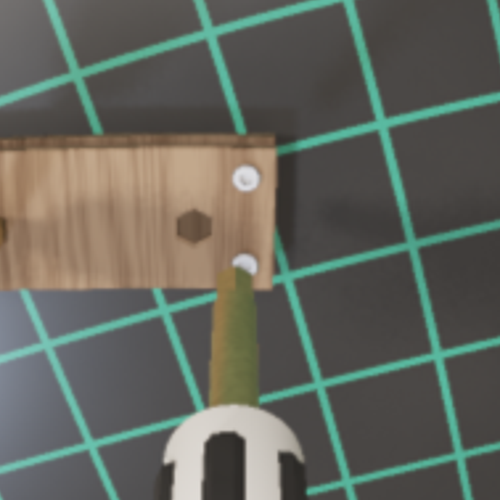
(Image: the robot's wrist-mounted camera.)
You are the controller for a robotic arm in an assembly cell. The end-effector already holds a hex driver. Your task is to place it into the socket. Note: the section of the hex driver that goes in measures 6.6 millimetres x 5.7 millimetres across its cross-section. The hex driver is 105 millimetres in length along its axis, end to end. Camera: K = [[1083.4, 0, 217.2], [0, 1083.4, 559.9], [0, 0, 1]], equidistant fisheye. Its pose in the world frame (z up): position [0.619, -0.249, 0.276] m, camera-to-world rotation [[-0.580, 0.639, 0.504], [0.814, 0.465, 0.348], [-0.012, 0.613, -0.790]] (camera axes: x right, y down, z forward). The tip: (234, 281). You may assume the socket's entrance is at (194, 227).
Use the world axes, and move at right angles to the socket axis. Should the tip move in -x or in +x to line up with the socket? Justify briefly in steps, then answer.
Move right ≈ -7.4 mm, along [-0.55, 0.84, 0.00]
Move away from the camera ≈ 2.0 mm, along [0.84, 0.55, 0.00]
x: -7.4 × -0.55 + 2.0 × 0.84 = 5.8 mm
Final answer: +x
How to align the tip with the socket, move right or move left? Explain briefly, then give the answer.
Tip at (234, 281), socket at (194, 227)
Gap along the axis ≈ 30.0 mm
Pushed straight in, it lands at (234, 219)
Its miss has a component of 39.8 px right
Scale that way ≈ 5.35 px/mm
Offset = 39.8 / 5.35 = 7.4 mm
Final answer: left
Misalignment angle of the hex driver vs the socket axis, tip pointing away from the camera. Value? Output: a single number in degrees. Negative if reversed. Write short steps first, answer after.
Tip at (234, 281)
50 mm back along its center line: (233, 450)
If it were straight, that would be at (235, 441)
The difference has a component of 8.6 px away from the camera
At about 6.91 px/mm, that's 8.6 / 6.91 = 1.2 mm
Its rear end leans asin(1.2 / 50) = 1° that way, so its tip points toward the camera
Final answer: -1
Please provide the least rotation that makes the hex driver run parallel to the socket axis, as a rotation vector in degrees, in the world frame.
[1, -1, 0]
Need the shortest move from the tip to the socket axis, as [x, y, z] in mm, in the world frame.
[5.7, -5.2, 0.0]
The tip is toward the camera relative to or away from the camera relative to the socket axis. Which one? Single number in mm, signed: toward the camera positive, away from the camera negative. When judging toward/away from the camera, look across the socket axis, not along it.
2.0
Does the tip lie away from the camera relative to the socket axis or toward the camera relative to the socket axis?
toward
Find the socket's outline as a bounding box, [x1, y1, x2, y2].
[177, 210, 211, 244]
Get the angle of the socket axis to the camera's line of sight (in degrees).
20 deg
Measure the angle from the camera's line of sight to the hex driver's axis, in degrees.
24 deg
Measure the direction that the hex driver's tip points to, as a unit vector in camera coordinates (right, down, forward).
[0.02, -0.63, 0.77]
